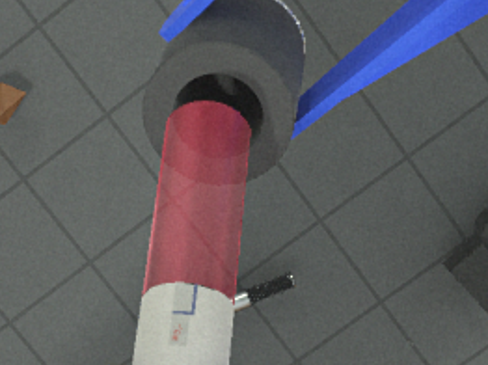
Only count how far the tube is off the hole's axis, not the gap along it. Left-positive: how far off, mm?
1 mm

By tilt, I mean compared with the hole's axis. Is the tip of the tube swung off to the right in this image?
No.

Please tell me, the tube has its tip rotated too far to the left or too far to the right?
Too far to the left.

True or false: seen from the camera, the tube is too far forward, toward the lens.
True

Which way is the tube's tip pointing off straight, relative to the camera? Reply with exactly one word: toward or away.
toward

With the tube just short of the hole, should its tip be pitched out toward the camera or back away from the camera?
Back away from the camera

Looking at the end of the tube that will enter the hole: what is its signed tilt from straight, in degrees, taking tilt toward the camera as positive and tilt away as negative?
28°
